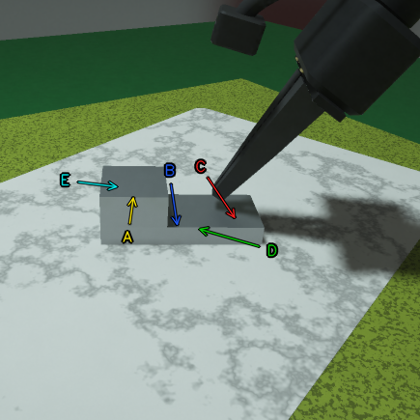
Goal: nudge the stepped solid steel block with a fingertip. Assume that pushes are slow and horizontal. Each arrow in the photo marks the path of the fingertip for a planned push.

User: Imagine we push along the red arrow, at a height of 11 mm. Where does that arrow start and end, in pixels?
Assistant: From (207, 177) to (234, 217)

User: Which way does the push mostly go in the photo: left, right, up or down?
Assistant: down

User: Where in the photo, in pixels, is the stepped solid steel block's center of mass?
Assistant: (161, 209)

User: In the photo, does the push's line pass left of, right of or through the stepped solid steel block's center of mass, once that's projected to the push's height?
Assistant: Right of it

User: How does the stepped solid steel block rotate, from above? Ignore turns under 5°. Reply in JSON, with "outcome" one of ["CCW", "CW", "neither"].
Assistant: {"outcome": "CW"}
